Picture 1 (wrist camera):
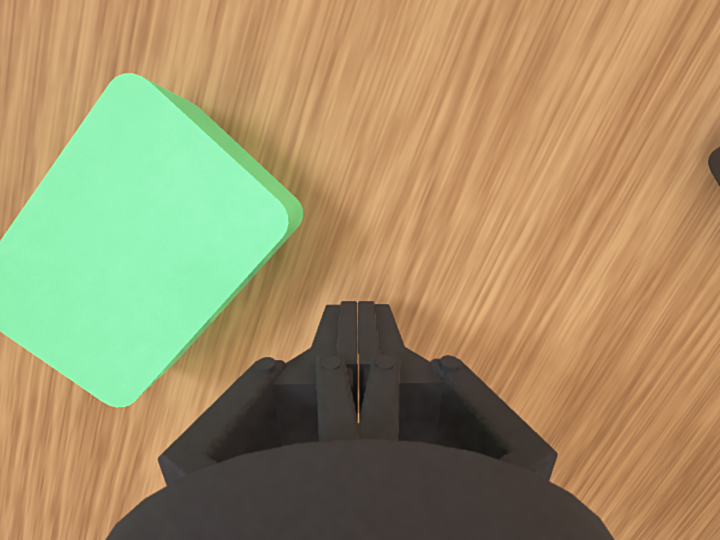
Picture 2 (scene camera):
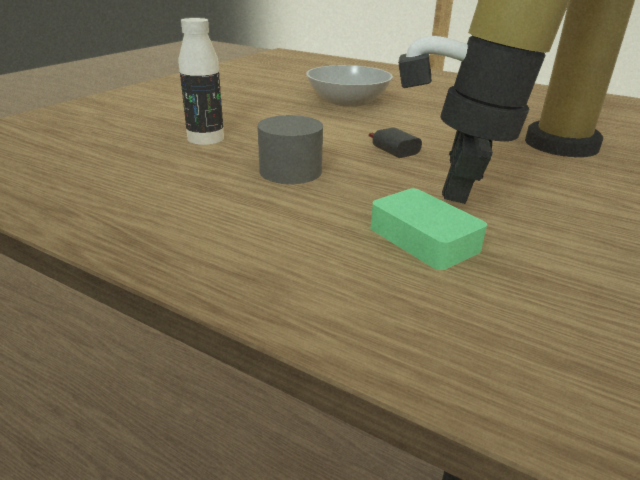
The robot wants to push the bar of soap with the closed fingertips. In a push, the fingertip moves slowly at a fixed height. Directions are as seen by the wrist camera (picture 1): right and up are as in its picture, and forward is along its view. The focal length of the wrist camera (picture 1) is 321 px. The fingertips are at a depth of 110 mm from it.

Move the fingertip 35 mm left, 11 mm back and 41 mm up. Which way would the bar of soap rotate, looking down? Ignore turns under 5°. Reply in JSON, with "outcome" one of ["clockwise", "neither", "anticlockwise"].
{"outcome": "anticlockwise"}
